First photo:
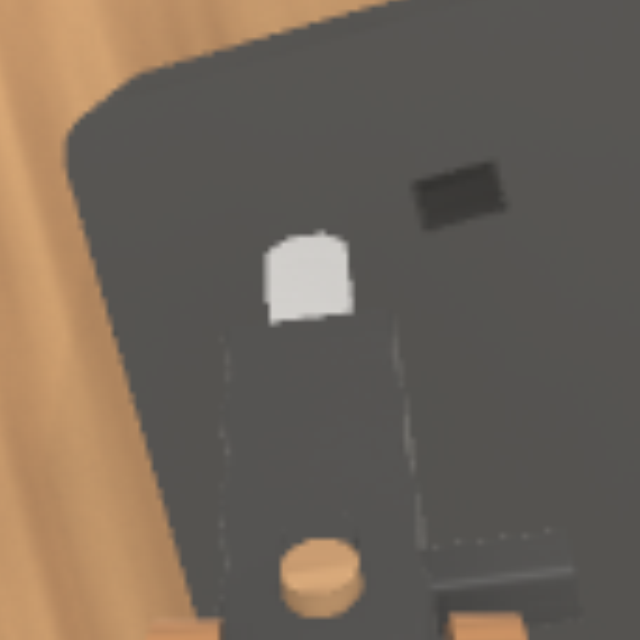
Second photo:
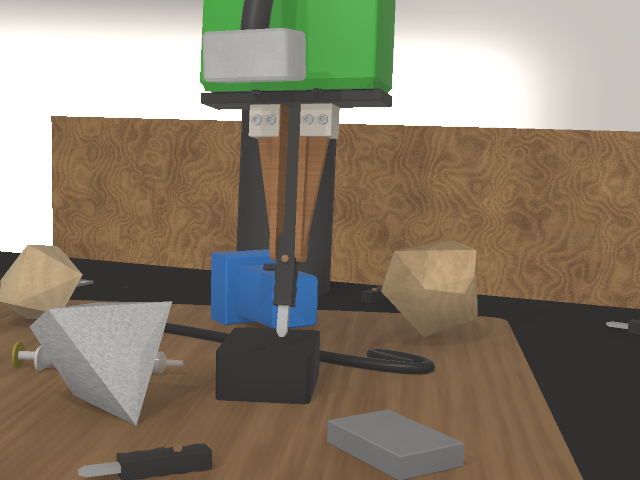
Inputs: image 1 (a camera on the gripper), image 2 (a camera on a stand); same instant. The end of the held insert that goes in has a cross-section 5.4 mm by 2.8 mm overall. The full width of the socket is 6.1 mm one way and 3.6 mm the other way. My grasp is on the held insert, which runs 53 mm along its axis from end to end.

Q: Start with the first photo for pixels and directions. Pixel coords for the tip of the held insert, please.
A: (307, 244)
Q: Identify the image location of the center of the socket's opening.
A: (459, 196)
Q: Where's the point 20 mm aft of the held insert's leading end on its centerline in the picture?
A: (318, 415)
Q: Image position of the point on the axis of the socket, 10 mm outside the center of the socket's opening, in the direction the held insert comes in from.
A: (465, 222)
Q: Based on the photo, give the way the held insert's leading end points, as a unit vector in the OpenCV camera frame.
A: [-0.03, -0.33, 0.94]
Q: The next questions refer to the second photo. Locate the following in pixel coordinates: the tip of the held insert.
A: (281, 336)
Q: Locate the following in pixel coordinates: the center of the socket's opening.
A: (260, 347)
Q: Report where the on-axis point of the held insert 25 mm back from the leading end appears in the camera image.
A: (285, 288)
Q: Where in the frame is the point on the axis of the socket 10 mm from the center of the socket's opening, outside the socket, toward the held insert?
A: (260, 329)
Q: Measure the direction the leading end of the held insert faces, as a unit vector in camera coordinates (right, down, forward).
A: [-0.07, 0.98, -0.20]
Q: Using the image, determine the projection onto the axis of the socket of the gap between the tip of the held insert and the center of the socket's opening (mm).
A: 6.5
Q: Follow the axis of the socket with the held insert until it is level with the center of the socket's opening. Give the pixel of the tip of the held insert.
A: (281, 349)
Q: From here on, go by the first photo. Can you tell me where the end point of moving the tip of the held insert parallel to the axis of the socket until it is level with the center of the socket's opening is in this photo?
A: (311, 226)
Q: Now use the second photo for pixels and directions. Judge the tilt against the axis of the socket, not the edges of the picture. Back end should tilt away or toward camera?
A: toward
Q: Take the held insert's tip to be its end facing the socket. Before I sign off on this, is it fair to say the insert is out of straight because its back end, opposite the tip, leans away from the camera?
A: Yes
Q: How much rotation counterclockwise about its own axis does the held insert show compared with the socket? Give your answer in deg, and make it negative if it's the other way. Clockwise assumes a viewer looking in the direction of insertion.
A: -9
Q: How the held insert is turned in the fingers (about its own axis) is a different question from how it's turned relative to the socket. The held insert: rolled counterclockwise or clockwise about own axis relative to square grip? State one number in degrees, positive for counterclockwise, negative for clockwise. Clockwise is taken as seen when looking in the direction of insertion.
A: 6
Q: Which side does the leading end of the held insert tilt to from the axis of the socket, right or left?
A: left
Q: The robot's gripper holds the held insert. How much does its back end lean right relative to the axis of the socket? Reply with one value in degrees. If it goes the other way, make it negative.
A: 4
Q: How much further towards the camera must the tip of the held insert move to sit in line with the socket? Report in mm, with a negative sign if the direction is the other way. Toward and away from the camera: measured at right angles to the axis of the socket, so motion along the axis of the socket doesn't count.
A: -2.3
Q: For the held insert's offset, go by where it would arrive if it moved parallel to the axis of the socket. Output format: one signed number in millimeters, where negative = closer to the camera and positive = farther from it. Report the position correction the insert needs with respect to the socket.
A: 2.3
